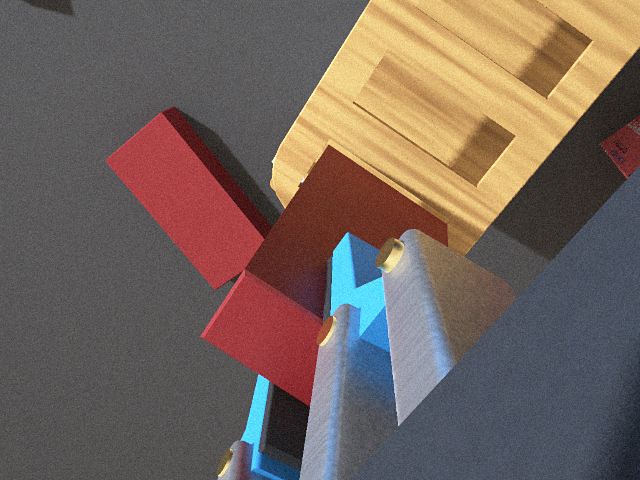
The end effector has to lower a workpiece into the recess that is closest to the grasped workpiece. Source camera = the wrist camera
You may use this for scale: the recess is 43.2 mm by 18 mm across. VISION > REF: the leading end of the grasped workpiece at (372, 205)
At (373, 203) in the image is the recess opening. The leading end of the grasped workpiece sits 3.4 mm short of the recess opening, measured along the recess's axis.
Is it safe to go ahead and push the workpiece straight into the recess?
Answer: Yes. It's lined up and straight, so guide it straight in.
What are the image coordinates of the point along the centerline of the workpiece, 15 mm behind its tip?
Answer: (367, 223)
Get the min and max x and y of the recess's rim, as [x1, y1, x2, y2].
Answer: [297, 138, 450, 264]
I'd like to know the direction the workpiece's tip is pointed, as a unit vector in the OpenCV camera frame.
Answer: [0.17, -0.37, 0.91]
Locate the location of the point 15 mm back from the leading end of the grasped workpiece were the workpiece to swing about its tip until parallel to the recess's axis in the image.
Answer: (367, 223)
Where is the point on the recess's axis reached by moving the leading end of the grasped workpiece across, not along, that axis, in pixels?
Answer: (372, 207)
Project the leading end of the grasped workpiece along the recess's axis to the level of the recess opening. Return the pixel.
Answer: (374, 201)
